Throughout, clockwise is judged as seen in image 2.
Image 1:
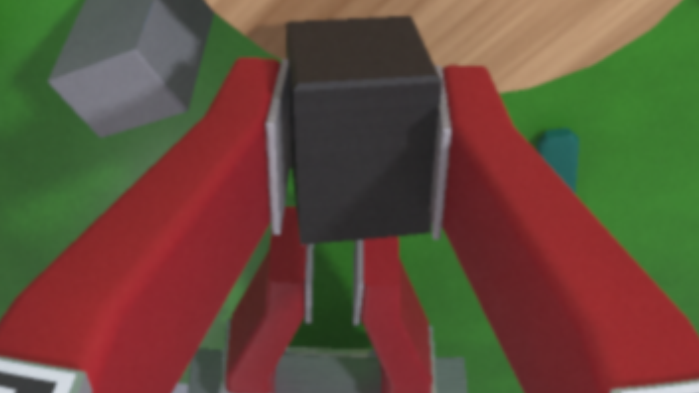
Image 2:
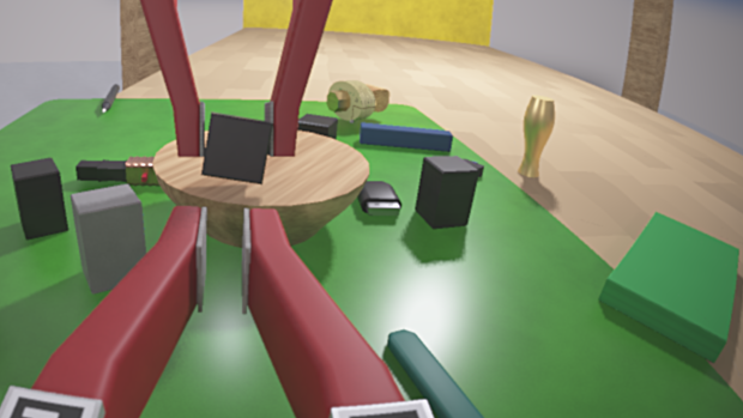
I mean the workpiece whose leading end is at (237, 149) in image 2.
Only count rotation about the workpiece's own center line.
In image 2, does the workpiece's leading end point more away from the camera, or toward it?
Toward
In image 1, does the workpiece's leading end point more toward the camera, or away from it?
Away
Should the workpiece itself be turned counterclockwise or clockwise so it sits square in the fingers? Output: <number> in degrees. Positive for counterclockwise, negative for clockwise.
9.6
